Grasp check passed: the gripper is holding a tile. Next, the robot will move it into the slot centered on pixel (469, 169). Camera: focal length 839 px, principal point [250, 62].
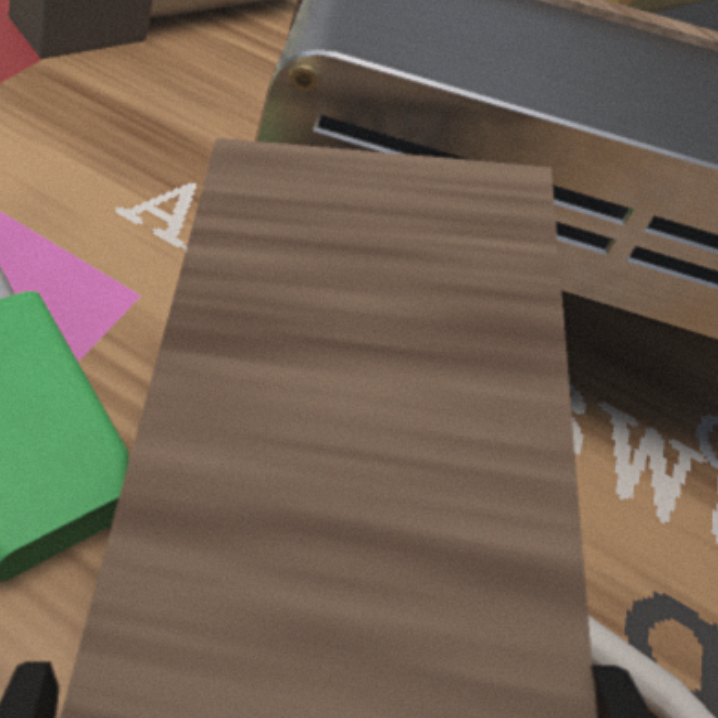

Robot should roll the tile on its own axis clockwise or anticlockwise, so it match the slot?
clockwise

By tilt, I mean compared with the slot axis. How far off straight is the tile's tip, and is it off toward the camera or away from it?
17°, toward the camera

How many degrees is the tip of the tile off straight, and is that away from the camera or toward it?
17°, toward the camera

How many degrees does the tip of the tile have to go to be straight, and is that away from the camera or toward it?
17°, away from the camera

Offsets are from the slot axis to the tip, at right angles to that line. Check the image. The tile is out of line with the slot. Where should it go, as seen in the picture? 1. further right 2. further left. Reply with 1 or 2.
1

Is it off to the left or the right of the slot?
left

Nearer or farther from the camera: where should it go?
farther

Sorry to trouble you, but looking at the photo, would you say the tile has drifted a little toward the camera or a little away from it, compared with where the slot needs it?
toward
